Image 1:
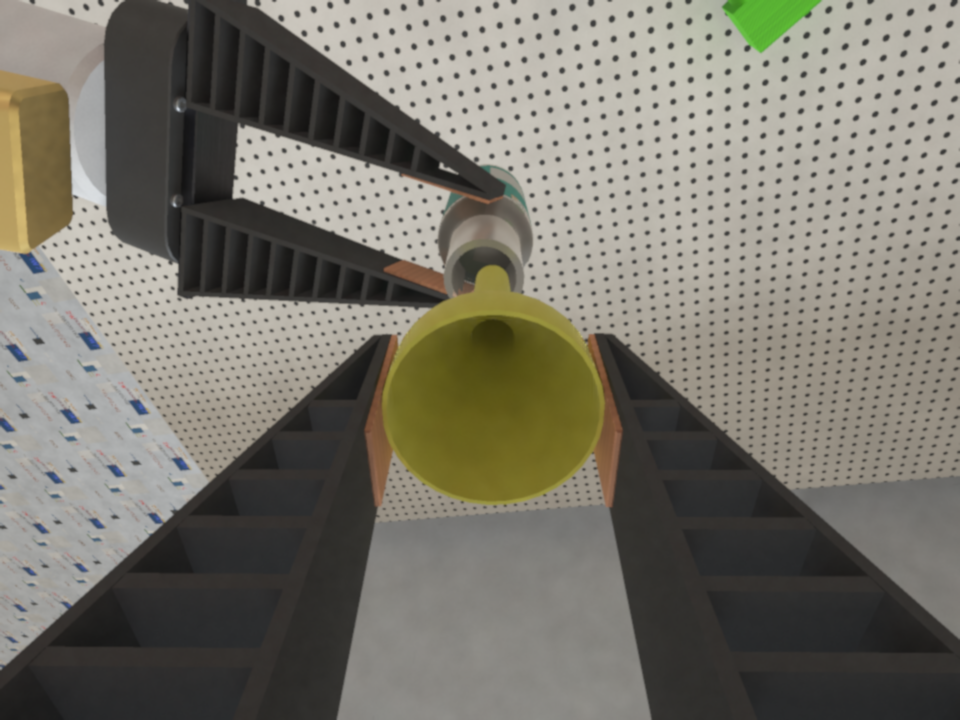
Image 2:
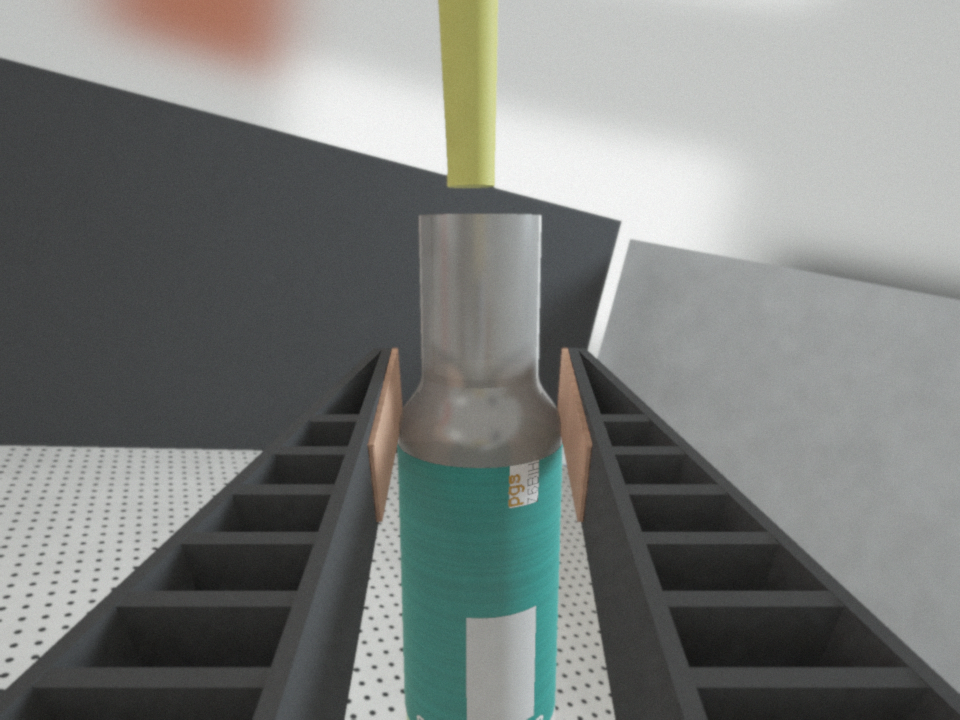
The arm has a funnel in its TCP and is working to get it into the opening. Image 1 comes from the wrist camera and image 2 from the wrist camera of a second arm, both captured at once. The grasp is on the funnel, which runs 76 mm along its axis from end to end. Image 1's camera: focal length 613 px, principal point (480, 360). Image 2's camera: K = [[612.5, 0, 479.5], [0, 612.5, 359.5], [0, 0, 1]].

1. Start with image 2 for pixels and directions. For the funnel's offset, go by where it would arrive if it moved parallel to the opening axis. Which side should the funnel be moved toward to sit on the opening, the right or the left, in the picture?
right
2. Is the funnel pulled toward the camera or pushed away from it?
pushed
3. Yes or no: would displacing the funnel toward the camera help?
Yes
